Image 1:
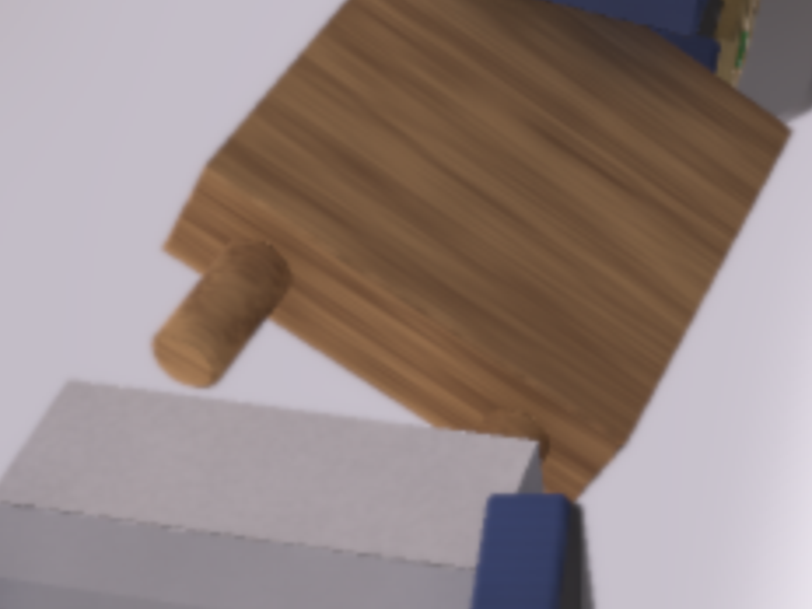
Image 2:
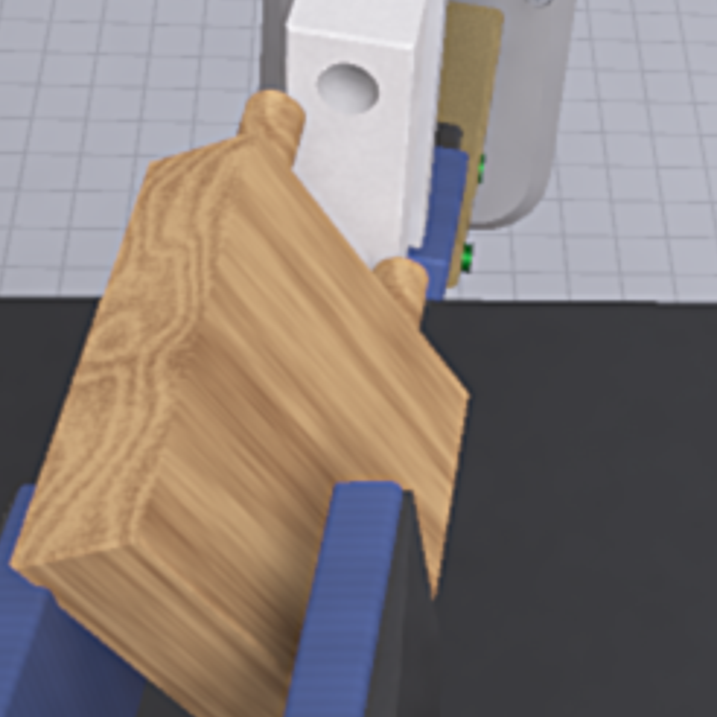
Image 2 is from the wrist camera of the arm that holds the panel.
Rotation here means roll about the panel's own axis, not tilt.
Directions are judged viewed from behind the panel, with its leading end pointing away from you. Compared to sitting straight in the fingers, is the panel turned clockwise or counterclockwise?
Counterclockwise
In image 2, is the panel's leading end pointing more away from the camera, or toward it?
Away
